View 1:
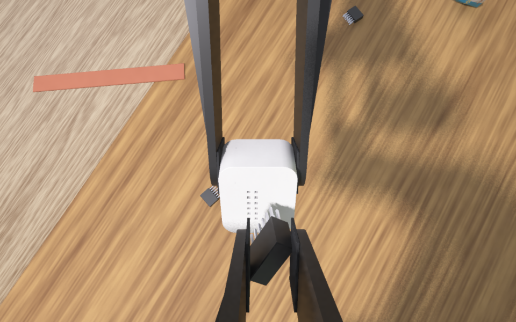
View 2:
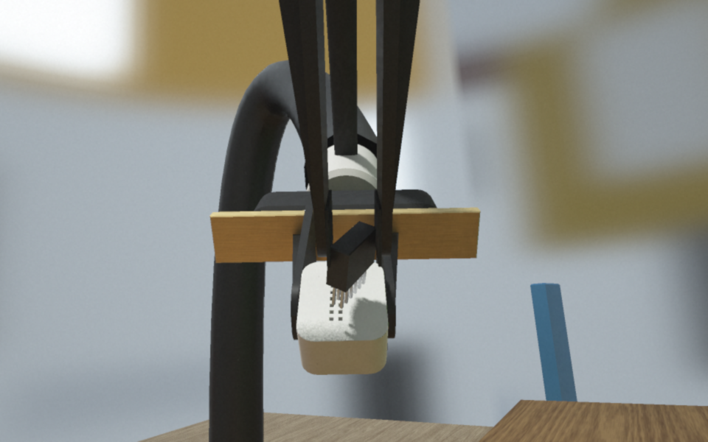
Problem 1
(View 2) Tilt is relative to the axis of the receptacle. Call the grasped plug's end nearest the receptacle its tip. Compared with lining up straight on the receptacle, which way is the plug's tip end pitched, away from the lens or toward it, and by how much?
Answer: Toward the lens, 7.7°

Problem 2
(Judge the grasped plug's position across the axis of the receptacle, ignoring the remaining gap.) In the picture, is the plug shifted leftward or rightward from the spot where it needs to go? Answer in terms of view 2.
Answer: It's shifted rightward.

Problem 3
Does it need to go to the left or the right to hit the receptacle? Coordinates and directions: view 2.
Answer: left

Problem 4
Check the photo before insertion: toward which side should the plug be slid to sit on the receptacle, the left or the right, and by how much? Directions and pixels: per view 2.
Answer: The left, 4 mm

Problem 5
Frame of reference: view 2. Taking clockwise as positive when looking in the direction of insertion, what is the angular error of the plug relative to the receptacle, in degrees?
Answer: 30.0°

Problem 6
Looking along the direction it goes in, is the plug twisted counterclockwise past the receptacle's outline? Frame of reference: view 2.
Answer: No.

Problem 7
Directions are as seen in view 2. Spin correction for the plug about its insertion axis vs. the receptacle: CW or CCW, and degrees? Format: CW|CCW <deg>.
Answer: CCW 30.0

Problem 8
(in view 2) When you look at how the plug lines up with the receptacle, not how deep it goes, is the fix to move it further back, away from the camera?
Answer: Yes

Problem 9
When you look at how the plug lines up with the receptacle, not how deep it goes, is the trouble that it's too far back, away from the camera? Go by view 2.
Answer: No

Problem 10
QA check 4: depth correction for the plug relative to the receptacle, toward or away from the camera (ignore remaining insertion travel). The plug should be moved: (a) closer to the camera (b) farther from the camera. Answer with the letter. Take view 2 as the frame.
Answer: b

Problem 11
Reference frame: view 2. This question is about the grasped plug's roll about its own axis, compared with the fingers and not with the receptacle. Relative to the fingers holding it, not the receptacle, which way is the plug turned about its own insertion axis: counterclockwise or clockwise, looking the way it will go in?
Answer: Clockwise

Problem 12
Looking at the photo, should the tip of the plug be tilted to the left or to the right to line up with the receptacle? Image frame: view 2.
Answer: To the right.

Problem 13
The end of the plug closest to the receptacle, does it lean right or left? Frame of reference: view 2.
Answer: It leans left.

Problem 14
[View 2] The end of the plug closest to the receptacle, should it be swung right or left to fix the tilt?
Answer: It should be swung right.
